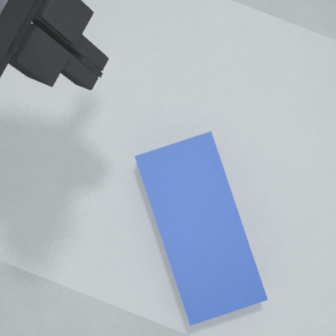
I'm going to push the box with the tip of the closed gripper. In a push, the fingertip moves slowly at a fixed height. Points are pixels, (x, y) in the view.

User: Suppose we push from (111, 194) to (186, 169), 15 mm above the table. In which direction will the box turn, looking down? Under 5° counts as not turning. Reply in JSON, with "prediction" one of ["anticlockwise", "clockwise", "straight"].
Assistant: {"prediction": "clockwise"}
